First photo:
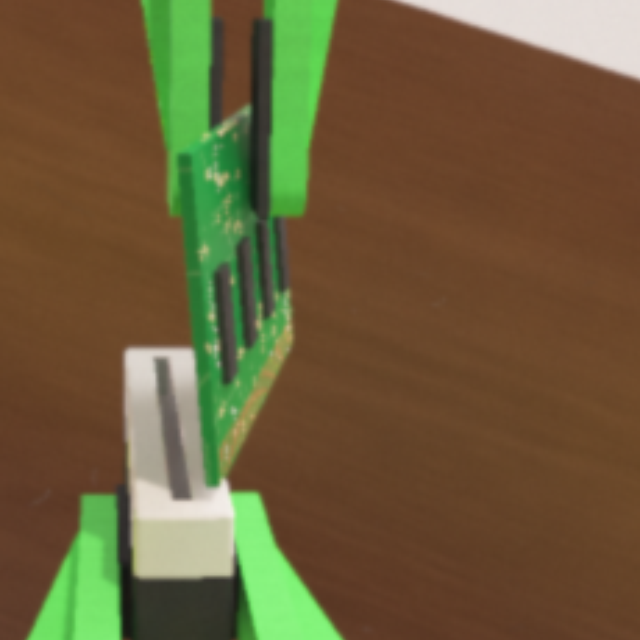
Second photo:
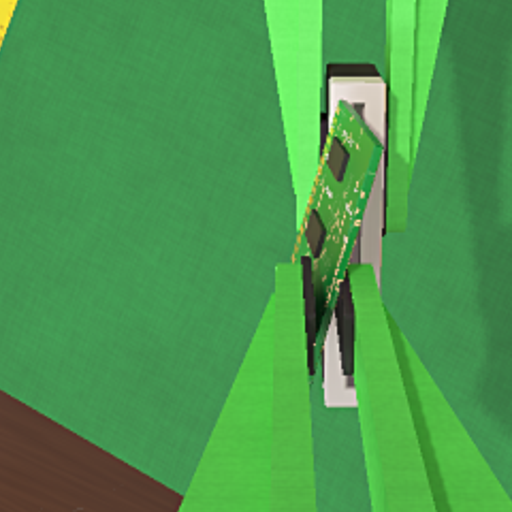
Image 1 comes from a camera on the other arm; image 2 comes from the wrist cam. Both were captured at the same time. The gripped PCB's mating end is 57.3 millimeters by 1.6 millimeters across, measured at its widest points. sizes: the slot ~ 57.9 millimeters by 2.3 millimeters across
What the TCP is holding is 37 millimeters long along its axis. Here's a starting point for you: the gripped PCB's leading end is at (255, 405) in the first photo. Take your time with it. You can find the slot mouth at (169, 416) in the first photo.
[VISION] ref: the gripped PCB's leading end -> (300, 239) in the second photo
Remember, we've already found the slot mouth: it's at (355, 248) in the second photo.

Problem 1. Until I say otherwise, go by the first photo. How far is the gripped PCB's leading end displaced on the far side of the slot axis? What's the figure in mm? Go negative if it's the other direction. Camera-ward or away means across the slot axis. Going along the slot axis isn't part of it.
-1.8
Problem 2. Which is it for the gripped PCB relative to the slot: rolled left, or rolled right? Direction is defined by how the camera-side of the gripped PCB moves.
left
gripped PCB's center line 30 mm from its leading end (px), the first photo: (236, 172)
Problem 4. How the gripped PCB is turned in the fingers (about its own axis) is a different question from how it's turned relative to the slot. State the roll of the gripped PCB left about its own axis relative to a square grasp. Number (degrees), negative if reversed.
15
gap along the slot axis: 2.4 mm
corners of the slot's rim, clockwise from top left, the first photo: (153, 356), (168, 356), (192, 499), (172, 499)
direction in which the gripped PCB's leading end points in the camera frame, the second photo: [-0.14, -0.15, 0.98]
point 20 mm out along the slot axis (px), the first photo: (171, 265)
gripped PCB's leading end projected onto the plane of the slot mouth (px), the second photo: (300, 235)
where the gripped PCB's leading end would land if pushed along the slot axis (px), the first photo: (255, 423)
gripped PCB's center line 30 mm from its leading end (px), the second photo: (322, 298)
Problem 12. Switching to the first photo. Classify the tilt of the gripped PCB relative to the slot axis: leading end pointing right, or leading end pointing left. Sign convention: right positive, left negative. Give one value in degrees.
6
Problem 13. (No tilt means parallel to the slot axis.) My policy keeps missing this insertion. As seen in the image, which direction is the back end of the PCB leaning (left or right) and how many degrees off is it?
Left, 6 degrees
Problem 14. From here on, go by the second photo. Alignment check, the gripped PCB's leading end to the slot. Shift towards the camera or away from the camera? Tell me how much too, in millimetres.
away, 4.3 mm
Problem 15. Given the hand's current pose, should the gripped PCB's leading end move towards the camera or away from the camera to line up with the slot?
away
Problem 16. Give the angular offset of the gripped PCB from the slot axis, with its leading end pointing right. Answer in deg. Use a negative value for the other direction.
-6
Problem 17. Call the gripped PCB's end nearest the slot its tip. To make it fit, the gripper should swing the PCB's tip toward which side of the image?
Right
